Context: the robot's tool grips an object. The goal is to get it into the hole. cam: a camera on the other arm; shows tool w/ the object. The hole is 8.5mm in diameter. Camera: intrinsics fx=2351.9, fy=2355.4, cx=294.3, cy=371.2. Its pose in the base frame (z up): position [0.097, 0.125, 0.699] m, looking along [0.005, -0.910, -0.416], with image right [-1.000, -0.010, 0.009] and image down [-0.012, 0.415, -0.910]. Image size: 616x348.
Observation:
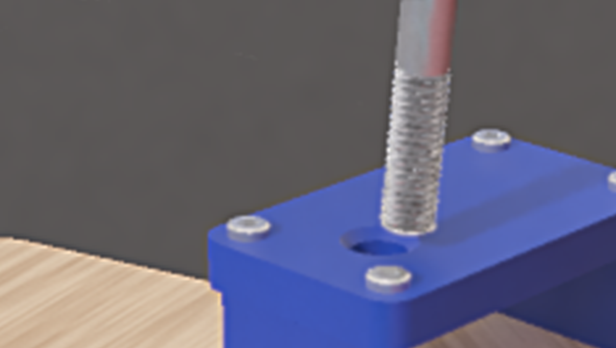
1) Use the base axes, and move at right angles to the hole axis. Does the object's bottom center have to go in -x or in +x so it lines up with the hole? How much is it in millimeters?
+x, 3.8 mm

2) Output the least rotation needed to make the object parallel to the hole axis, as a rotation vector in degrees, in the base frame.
[3, 3, 0]

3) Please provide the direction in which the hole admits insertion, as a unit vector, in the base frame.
[0.00, 0.00, -1.00]

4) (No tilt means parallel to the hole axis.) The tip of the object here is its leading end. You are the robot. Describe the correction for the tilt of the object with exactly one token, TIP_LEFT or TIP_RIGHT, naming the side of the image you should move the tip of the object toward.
TIP_RIGHT

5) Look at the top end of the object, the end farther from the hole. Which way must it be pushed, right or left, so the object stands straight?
Left

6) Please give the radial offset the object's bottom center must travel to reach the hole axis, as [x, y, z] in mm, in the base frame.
[3.8, -4.0, 0.0]

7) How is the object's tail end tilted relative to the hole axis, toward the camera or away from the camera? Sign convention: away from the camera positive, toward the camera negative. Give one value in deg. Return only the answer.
-3

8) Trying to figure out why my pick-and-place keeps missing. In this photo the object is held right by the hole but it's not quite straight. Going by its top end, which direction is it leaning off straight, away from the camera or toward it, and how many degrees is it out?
Toward the camera, 3°

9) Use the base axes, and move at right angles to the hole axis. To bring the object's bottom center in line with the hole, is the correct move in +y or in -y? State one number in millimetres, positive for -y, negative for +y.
4.0

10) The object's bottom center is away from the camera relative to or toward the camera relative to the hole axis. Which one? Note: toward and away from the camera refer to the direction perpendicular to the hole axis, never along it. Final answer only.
toward

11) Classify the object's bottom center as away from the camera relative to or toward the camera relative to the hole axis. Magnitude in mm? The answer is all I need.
toward, 3.8 mm

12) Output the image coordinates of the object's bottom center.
(407, 225)

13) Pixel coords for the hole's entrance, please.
(379, 240)

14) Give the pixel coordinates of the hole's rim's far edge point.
(380, 230)

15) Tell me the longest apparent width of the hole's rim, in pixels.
58 px

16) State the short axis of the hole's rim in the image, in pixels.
21 px

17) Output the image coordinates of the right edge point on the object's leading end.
(434, 227)

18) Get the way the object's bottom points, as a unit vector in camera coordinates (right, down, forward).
[-0.07, 0.88, 0.47]

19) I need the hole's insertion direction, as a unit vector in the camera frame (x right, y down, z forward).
[-0.01, 0.91, 0.42]

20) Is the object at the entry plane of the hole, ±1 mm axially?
no

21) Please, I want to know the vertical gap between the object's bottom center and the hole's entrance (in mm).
3.9 mm

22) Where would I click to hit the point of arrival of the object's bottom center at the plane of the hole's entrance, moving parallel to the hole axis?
(406, 250)

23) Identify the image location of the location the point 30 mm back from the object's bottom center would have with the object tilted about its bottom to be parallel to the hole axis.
(414, 21)
